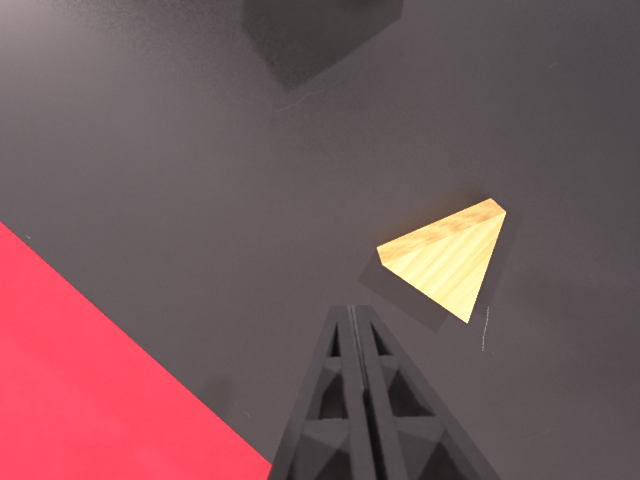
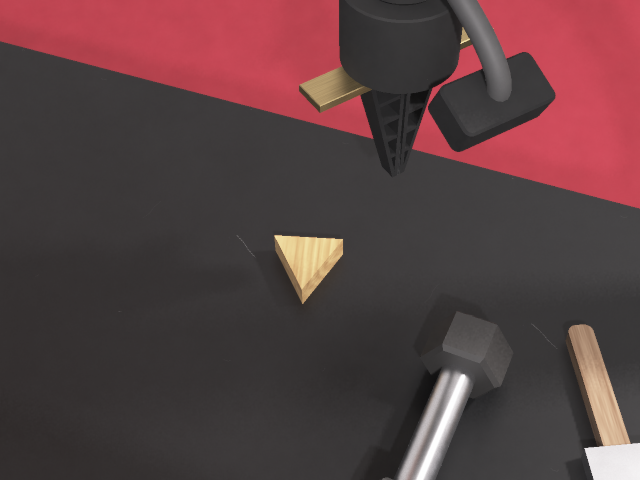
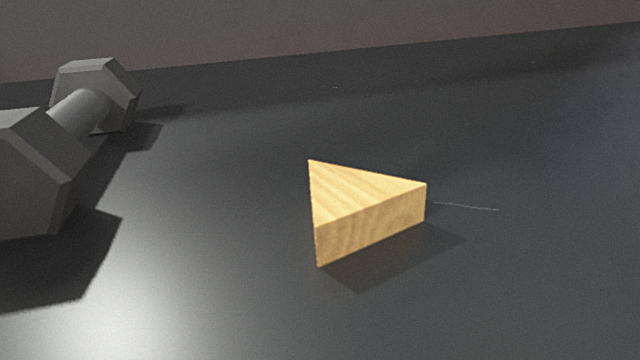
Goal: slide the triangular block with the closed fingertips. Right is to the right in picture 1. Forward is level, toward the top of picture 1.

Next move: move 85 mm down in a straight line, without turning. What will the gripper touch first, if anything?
Nothing
